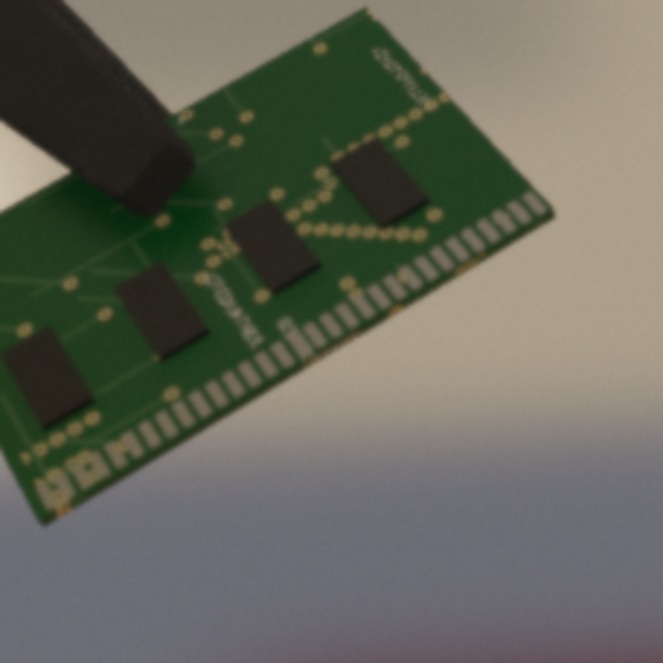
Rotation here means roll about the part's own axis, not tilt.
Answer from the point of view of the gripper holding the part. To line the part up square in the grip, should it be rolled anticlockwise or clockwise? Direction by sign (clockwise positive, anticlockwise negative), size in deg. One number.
+19
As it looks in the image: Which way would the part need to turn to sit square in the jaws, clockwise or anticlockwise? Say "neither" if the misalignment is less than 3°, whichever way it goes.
anticlockwise
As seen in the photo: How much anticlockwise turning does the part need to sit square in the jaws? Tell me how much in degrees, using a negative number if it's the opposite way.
+19
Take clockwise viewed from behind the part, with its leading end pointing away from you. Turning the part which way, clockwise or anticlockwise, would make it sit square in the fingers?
clockwise
